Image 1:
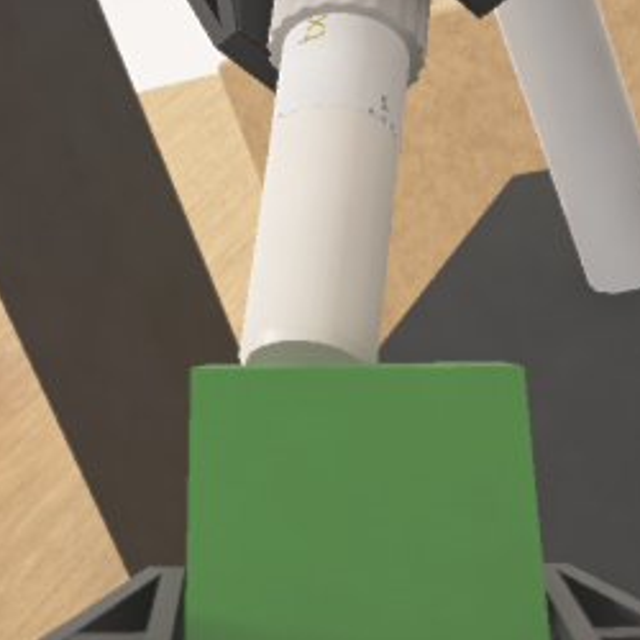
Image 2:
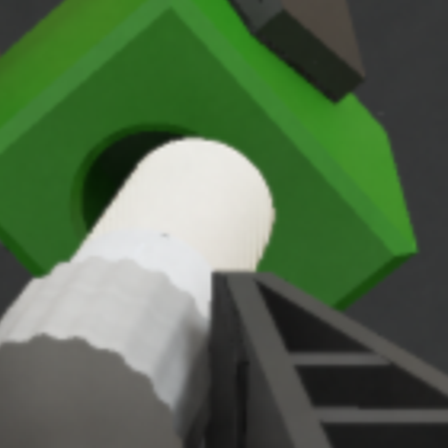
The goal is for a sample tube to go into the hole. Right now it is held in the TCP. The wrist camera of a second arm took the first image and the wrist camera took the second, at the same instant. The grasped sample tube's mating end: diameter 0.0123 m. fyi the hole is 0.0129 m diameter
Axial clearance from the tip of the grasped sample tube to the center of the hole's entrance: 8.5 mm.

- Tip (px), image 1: [306, 372]
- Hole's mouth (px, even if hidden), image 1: [359, 446]
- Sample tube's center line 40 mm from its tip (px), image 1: [350, 21]
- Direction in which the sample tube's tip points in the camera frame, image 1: [-0.10, 0.90, -0.42]
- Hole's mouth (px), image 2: [155, 205]
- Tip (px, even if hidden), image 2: [199, 208]
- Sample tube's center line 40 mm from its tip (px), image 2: [96, 388]
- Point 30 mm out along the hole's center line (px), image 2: [145, 327]
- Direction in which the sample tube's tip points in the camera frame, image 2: [0.25, -0.30, 0.92]
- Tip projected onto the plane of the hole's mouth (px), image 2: [200, 178]
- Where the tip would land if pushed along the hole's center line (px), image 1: [308, 451]
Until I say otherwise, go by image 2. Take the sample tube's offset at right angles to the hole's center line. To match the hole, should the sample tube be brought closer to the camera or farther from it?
Farther
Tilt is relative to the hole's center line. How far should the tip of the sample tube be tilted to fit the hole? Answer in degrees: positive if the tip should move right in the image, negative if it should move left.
-9°
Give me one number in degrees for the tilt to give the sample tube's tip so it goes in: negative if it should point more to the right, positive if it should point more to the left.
+9°
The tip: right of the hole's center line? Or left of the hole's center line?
Right
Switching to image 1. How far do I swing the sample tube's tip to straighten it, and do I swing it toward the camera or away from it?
6°, toward the camera
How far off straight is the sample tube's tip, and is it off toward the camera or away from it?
6°, away from the camera
